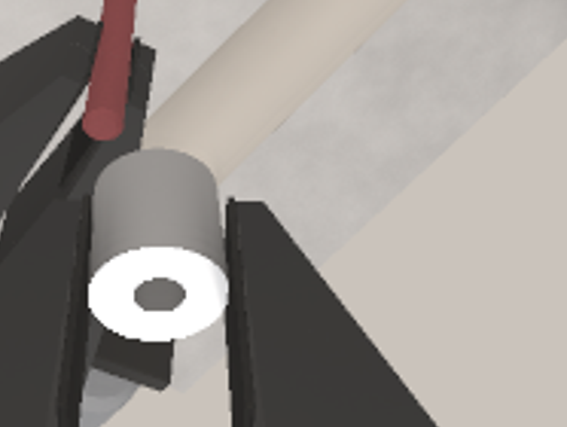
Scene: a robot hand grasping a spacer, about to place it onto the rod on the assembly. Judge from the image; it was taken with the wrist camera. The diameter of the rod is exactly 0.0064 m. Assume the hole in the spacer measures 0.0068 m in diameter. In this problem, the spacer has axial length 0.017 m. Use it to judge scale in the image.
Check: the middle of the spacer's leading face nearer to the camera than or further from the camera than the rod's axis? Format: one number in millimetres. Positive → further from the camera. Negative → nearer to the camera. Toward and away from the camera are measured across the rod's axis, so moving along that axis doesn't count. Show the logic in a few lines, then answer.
Leading end at [155, 193], rod at [102, 128]
Gap along the axis ≈ 12.0 mm
Pushed straight on, it lands at [158, 137]
Its miss has a component of 3.3 px further from the camera
Scale that way ≈ 5.03 px/mm
Offset = 3.3 / 5.03 = 0.7 mm
=> 0.7
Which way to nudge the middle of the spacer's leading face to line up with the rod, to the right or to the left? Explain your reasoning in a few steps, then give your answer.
Leading end at [155, 193], rod at [102, 128]
Gap along the axis ≈ 12.0 mm
Pushed straight on, it lands at [158, 137]
Its miss has a component of 57.0 px to the right
Scale that way ≈ 6.45 px/mm
Offset = 57.0 / 6.45 = 8.8 mm
=> Left
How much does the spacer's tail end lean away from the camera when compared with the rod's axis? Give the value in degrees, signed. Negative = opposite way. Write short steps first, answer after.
Leading end at [155, 193]
10 mm back along its center line: [157, 249]
If it were straight, that would be at [153, 248]
The difference has a component of 1.5 px further from the camera
At about 5.41 px/mm, that's 1.5 / 5.41 = 0.3 mm
Its tail end leans asin(0.3 / 10) = 2° that way, so its leading end points nearer to the camera
=> 2
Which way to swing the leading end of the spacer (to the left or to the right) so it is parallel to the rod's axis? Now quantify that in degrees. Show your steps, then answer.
Leading end at [155, 193]
10 mm back along its center line: [157, 249]
If it were straight, that would be at [153, 248]
The difference has a component of 4.7 px to the right
At about 7.57 px/mm, that's 4.7 / 7.57 = 0.6 mm
Its tail end leans asin(0.6 / 10) = 3° that way, so its leading end points to the left
=> Right, 3°
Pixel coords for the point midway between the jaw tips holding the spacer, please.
[158, 237]
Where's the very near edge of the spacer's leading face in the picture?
[161, 147]
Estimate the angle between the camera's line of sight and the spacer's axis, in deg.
46°
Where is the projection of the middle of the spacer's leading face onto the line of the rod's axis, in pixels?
[94, 184]
